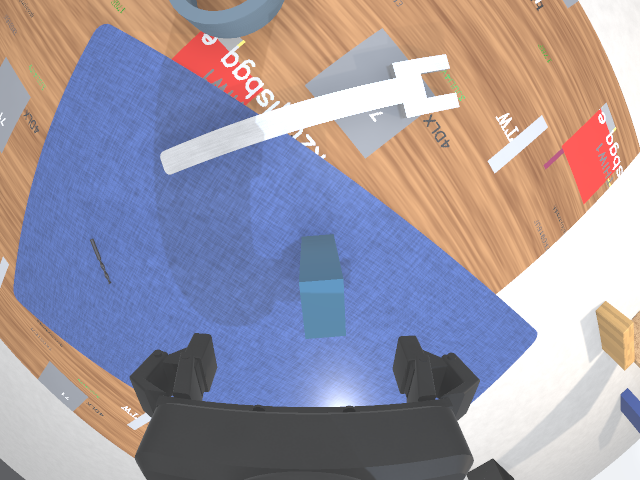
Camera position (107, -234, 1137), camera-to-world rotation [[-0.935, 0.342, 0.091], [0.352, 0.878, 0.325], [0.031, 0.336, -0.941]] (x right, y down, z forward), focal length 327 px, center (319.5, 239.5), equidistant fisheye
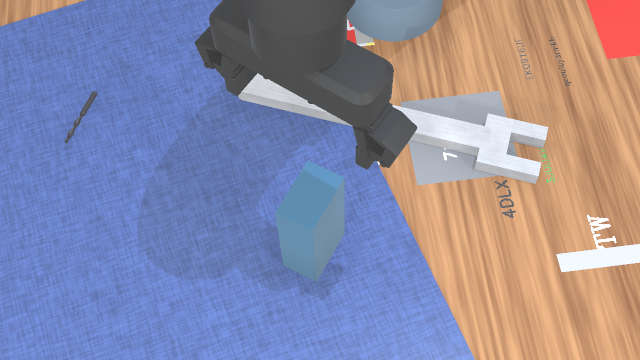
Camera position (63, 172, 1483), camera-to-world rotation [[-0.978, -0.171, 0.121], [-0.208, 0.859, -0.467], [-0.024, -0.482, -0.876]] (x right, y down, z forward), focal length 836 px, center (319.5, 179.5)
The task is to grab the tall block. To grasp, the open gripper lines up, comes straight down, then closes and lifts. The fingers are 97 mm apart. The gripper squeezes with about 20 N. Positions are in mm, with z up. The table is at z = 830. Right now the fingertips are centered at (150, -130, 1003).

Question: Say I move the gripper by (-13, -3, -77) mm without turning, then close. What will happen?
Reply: It's held firmly, and lifts cleanly.

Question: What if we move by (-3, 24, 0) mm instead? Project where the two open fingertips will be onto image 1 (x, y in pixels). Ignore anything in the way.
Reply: (241, 381) and (409, 380)

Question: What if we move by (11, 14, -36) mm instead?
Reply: (223, 337) and (371, 339)
